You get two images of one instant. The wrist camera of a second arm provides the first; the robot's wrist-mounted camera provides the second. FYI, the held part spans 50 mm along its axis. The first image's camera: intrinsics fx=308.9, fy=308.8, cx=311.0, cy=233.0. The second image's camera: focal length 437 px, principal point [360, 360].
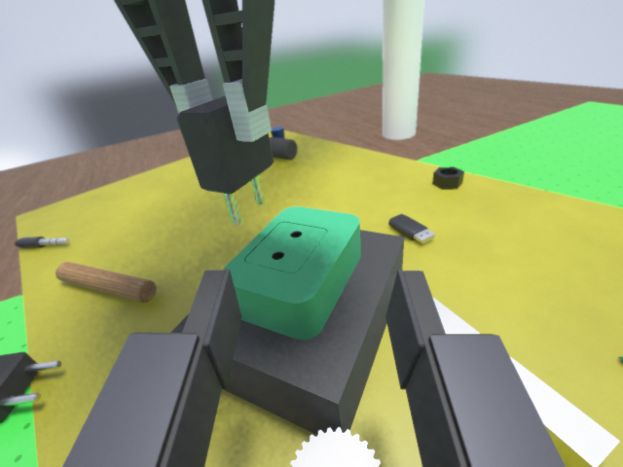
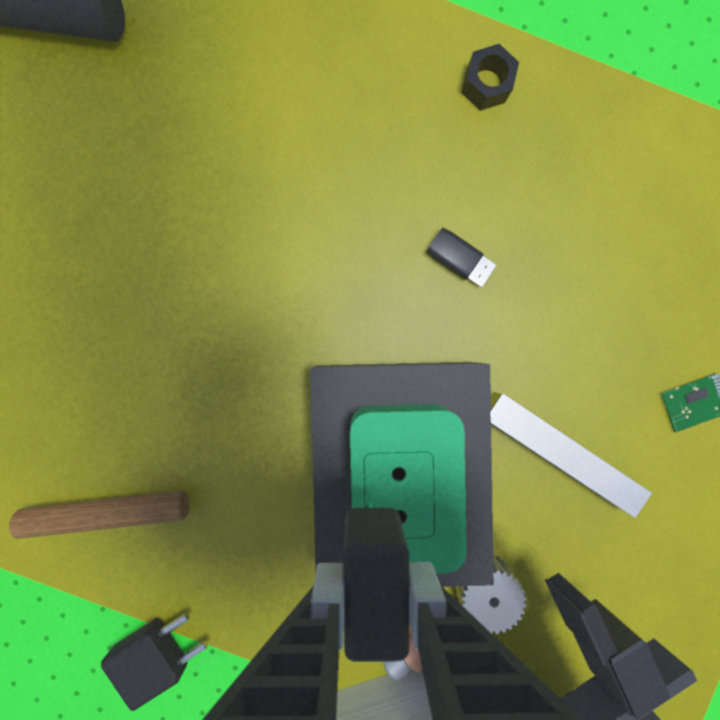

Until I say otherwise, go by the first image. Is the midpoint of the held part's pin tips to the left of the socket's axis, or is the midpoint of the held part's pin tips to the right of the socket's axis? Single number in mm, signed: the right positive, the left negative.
-14.7
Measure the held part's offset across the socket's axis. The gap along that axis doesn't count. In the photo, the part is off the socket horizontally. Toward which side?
The left side
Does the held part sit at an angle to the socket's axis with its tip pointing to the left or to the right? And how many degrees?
0°
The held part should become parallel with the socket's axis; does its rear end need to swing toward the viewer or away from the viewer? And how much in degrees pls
0°
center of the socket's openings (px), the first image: [287, 244]
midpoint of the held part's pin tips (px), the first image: [249, 212]
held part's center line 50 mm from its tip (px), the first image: [220, 102]
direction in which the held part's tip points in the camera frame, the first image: [0.11, 0.82, 0.56]
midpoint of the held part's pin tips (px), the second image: [370, 531]
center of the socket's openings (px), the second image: [399, 495]
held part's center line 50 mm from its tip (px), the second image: [377, 606]
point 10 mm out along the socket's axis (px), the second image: [401, 503]
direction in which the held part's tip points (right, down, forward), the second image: [-0.01, -0.02, 1.00]
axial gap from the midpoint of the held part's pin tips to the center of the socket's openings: 20.9 mm
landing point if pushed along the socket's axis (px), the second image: [368, 511]
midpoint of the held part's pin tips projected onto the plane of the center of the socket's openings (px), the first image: [258, 247]
